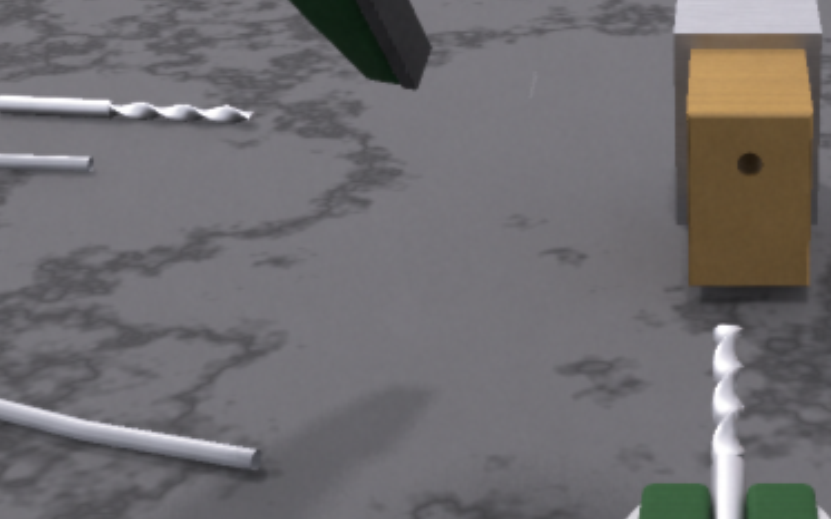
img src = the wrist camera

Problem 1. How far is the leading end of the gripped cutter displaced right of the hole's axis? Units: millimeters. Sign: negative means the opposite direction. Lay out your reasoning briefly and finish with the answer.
Leading end at [728, 330], hole at [749, 164]
Gap along the axis ≈ 53.6 mm
Pushed straight in, it lands at [728, 145]
Its miss has a component of 21.1 px left
Scale that way ≈ 7.45 px/mm
Offset = 21.1 / 7.45 = 2.8 mm
Answer: -2.8
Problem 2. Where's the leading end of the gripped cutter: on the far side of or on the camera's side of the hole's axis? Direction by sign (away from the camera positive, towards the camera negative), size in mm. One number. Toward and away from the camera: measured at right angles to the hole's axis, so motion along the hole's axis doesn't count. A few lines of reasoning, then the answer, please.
Leading end at [728, 330], hole at [749, 164]
Gap along the axis ≈ 53.6 mm
Pushed straight in, it lands at [728, 145]
Its miss has a component of 20.0 px towards the camera
Scale that way ≈ 6.93 px/mm
Offset = 20.0 / 6.93 = 2.9 mm
Answer: -2.9
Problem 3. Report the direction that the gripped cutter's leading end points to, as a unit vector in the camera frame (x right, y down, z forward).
[0.00, -0.40, 0.91]
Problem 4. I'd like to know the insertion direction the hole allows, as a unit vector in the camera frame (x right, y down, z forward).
[0.00, -0.40, 0.91]
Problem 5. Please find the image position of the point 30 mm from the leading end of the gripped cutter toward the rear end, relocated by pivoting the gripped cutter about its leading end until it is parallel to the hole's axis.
[728, 488]
